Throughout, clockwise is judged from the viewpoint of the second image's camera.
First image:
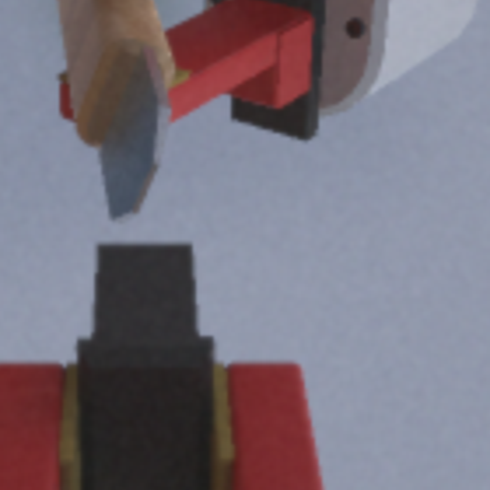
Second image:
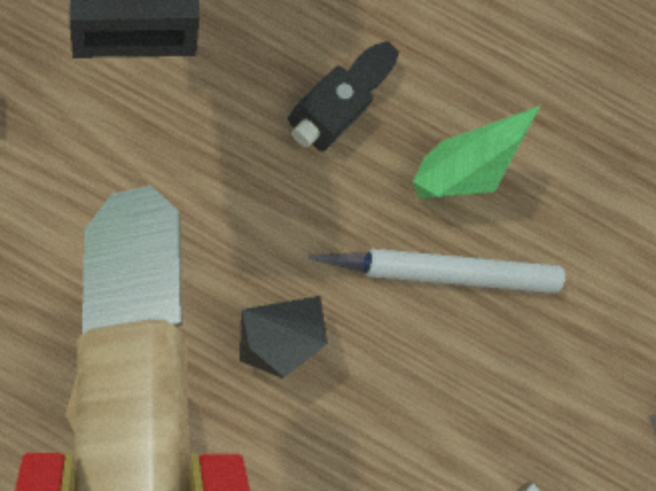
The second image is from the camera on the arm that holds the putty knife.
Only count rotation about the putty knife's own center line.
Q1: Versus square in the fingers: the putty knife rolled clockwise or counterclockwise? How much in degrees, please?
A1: counterclockwise, 22°
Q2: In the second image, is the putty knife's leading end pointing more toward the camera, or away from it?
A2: away
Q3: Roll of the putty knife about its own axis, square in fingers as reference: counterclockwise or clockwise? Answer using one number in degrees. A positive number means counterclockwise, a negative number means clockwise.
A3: 22
